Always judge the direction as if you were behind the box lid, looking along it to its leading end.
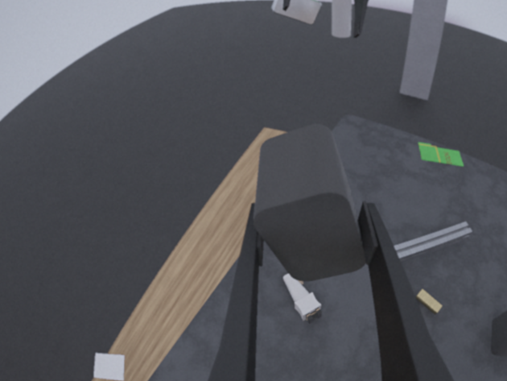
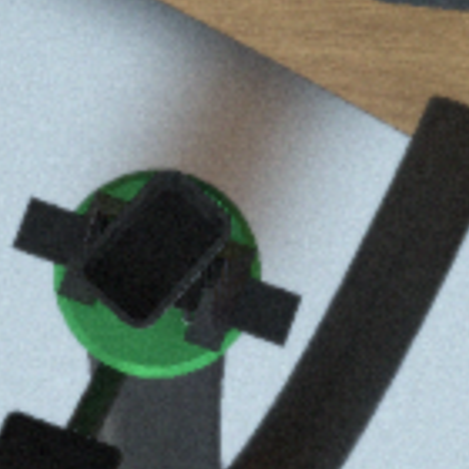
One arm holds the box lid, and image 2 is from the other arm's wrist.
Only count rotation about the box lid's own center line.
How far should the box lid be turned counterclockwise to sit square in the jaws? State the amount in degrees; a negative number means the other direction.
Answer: -22
